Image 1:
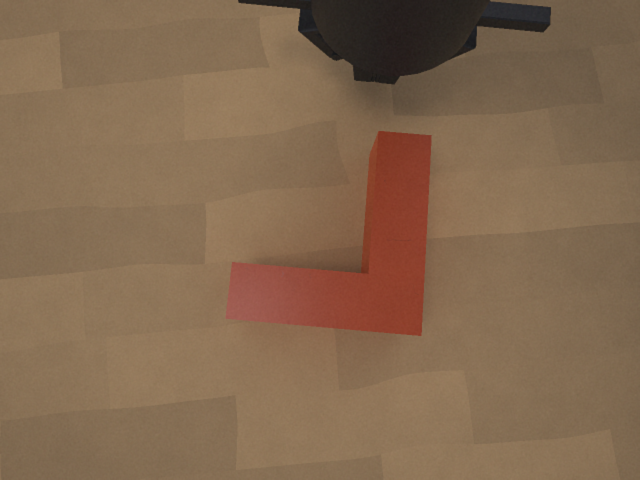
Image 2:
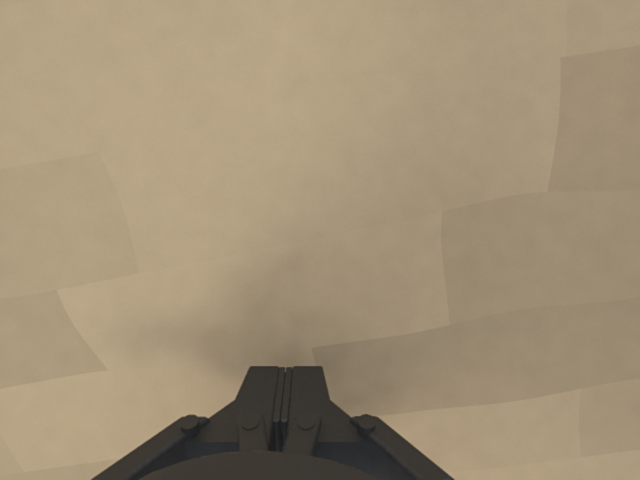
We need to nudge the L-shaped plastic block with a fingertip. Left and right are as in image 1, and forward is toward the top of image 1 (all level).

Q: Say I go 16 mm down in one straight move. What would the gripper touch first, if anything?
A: The table
